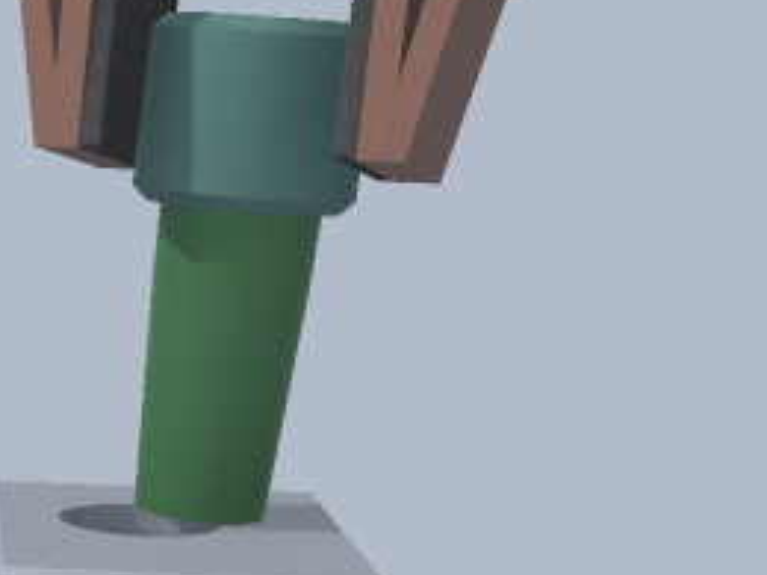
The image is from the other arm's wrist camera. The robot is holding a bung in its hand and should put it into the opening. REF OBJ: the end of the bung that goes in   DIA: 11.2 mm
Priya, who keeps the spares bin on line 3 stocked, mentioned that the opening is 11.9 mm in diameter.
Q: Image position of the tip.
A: (198, 510)
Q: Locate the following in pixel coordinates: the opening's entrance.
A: (139, 519)
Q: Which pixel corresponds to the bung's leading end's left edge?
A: (134, 503)
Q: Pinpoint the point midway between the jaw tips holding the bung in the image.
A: (239, 165)
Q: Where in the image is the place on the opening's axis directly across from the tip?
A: (140, 514)
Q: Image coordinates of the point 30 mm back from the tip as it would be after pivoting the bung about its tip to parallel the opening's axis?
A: (235, 92)
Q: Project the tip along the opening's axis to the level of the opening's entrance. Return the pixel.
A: (198, 516)
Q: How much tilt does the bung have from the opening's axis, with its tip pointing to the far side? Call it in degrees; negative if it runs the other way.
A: -1
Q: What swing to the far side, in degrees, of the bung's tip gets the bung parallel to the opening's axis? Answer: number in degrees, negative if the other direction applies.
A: 1
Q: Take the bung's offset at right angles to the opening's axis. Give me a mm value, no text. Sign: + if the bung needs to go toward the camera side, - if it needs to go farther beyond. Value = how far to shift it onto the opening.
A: 2.8
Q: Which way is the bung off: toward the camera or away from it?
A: Away from the camera, 2.8 mm.
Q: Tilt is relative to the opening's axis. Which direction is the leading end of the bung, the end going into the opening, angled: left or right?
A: left
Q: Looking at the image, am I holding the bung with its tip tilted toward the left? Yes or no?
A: Yes
